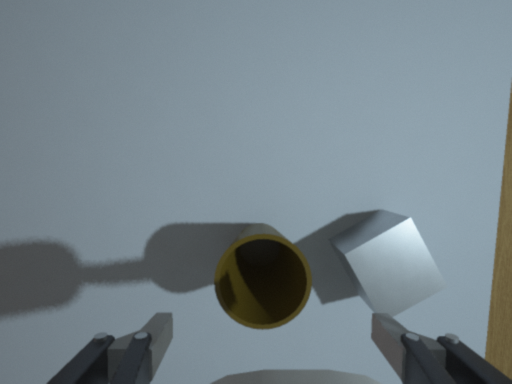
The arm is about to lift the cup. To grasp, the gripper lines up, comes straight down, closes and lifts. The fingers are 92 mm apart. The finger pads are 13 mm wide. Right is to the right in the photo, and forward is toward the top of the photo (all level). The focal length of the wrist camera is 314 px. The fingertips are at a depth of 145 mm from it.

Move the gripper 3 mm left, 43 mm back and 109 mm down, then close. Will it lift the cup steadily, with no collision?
No

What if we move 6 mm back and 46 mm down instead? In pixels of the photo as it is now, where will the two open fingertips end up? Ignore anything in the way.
(192, 297) and (342, 297)

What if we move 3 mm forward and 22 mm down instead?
(183, 298) and (355, 299)

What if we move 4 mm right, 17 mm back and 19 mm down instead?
(190, 338) and (364, 339)
